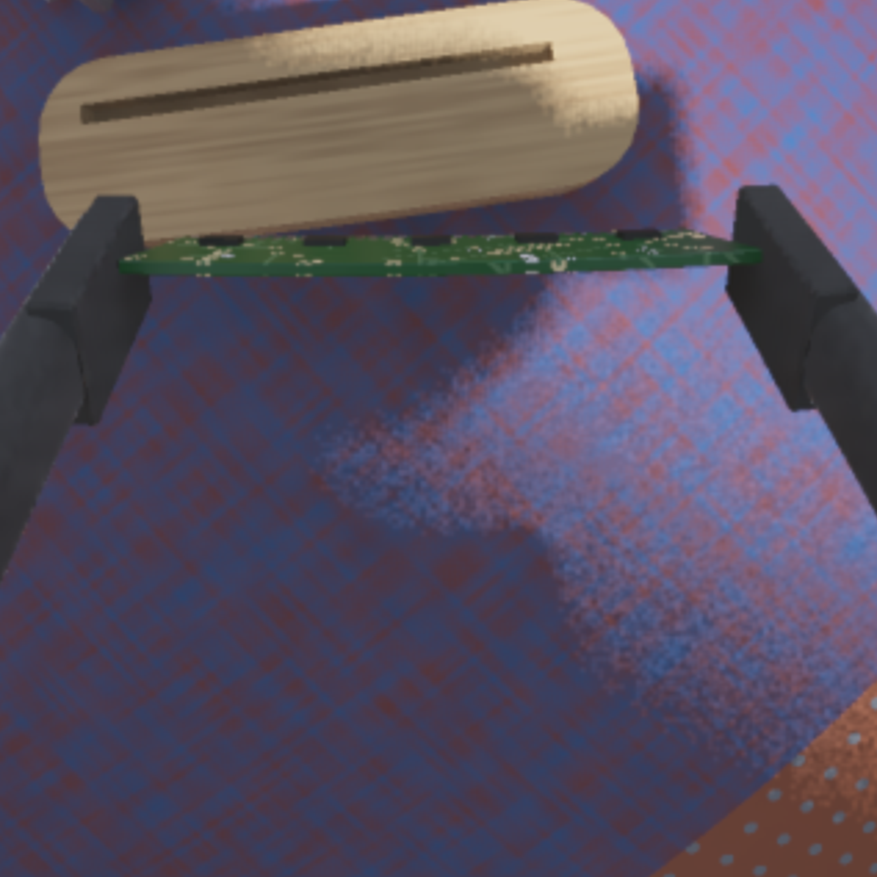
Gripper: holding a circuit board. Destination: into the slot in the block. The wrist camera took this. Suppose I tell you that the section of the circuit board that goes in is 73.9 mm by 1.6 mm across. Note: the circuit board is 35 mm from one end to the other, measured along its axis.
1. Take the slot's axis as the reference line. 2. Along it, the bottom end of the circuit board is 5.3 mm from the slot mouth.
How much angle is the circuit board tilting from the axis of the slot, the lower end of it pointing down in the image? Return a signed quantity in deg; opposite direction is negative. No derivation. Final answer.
-7.5
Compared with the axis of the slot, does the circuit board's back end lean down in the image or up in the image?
down
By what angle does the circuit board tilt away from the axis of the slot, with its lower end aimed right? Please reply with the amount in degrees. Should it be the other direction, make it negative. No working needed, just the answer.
-1.0
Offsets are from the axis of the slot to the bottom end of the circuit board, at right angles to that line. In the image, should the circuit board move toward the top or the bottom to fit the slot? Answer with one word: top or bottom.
top
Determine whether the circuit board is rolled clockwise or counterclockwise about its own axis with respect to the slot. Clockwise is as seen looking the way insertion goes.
clockwise
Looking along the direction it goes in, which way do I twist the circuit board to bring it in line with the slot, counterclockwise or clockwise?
Twist it 7.0° counterclockwise.
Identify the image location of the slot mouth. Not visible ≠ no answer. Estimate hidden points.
(311, 83)
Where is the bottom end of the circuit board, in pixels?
(436, 241)
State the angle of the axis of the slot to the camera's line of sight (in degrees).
13.2 degrees
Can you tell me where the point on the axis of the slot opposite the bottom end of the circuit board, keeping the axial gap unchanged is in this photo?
(307, 76)
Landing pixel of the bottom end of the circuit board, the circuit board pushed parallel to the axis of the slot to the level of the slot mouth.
(436, 242)
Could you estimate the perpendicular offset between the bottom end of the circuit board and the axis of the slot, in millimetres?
31.0 mm
